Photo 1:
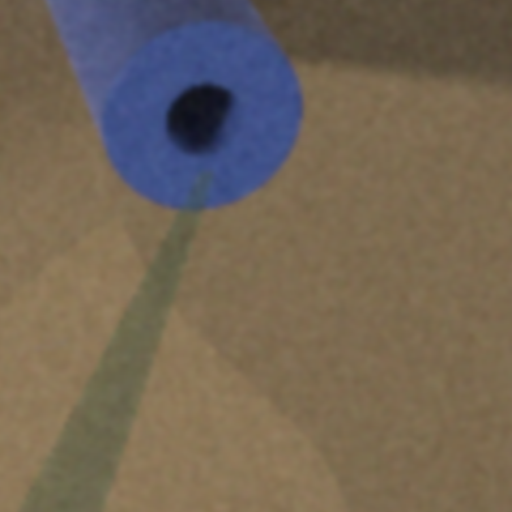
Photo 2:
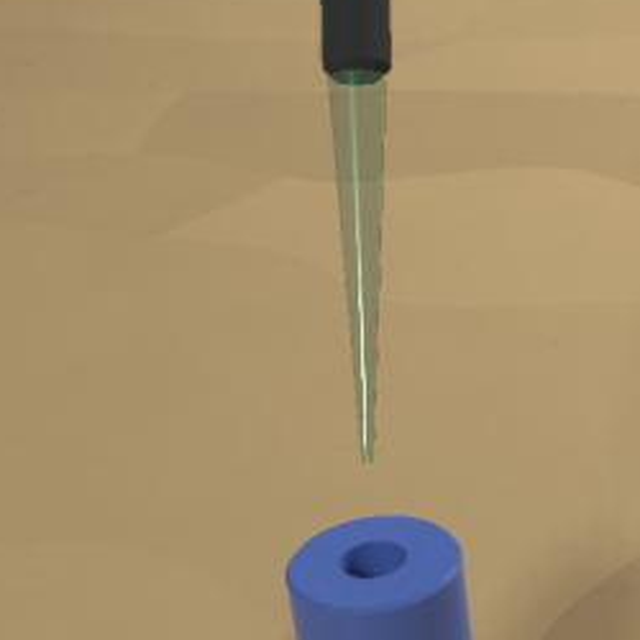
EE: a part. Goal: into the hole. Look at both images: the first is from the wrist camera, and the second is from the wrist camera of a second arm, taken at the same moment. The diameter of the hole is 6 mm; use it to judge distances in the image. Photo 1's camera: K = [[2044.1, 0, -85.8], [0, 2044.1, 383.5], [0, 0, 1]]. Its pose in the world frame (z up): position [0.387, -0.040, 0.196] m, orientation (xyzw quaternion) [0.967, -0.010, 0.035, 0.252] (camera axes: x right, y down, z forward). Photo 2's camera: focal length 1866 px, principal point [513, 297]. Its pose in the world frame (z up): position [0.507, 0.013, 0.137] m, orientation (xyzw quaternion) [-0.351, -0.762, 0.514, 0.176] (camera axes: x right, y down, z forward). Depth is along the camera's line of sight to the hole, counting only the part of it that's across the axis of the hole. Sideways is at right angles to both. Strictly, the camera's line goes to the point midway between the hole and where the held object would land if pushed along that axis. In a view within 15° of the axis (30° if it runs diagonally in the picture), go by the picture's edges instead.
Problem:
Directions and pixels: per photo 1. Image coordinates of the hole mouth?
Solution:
[203, 120]
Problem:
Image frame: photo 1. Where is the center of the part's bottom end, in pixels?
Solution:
[206, 175]
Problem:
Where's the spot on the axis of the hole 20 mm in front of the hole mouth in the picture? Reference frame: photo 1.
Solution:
[260, 229]
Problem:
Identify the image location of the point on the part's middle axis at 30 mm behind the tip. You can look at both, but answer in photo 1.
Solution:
[73, 486]
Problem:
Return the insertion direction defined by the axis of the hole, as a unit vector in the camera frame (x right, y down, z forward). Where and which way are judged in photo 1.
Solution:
[-0.07, -0.49, 0.87]
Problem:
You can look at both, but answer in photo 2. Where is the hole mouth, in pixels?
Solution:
[373, 559]
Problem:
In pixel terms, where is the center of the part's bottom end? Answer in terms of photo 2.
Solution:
[367, 462]
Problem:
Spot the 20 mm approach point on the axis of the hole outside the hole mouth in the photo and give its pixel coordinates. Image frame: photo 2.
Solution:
[343, 356]
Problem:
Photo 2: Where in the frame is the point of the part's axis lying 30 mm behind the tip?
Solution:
[358, 129]
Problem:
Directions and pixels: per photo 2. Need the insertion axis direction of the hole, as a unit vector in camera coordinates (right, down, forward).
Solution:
[0.09, 0.91, 0.41]
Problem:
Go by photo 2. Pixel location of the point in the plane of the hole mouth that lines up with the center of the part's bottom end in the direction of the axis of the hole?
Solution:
[379, 549]
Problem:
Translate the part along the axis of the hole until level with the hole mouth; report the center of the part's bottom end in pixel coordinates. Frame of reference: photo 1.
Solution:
[184, 129]
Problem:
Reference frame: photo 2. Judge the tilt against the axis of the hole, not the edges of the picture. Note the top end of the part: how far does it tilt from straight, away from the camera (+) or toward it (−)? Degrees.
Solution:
34°
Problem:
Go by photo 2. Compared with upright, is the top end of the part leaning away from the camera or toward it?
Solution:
away
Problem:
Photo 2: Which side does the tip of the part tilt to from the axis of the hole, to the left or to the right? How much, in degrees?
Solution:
Left, 7°
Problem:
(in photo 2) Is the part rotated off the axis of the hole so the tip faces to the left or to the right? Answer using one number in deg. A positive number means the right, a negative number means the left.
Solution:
-7
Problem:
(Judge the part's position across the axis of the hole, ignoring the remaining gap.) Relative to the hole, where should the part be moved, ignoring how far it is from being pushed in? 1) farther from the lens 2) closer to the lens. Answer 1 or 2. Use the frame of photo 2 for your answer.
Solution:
2
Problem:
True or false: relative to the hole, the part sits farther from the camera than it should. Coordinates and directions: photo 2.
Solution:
True
